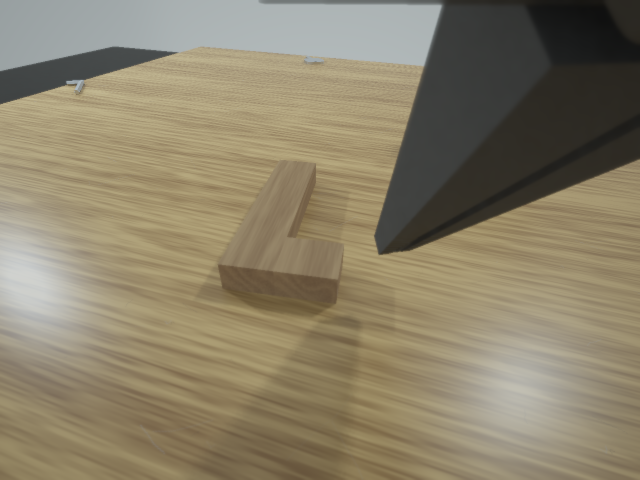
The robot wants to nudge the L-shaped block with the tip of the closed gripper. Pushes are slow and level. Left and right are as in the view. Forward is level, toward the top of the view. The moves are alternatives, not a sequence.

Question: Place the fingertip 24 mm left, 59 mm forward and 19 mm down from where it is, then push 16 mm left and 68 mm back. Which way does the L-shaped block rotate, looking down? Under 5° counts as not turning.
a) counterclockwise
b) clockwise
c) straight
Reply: b

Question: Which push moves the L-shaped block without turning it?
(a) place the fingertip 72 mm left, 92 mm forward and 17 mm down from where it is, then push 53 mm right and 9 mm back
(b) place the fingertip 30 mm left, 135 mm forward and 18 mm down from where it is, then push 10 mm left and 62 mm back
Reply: (b)

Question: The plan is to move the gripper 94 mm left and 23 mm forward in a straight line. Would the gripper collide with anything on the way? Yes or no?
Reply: No

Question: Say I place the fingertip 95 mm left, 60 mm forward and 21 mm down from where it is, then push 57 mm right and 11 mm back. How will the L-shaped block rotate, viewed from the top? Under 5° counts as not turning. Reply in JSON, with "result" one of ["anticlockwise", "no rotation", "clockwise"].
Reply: {"result": "clockwise"}

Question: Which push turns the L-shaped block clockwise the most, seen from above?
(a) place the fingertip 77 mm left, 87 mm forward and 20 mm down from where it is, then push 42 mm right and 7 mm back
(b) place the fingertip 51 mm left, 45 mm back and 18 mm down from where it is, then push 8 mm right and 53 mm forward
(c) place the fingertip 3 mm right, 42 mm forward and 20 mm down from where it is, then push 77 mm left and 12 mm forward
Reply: (a)

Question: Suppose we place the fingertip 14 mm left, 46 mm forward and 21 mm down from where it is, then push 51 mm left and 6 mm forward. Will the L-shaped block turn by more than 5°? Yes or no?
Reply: Yes

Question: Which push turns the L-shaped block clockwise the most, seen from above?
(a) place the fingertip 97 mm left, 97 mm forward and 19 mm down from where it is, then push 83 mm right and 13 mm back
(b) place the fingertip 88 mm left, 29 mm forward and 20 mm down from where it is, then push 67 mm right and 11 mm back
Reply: (a)

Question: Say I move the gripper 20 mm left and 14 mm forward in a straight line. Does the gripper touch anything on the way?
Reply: No

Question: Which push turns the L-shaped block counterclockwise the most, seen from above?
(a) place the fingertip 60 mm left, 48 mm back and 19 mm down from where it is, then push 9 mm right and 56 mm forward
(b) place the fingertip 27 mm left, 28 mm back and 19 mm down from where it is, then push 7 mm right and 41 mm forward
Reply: (b)
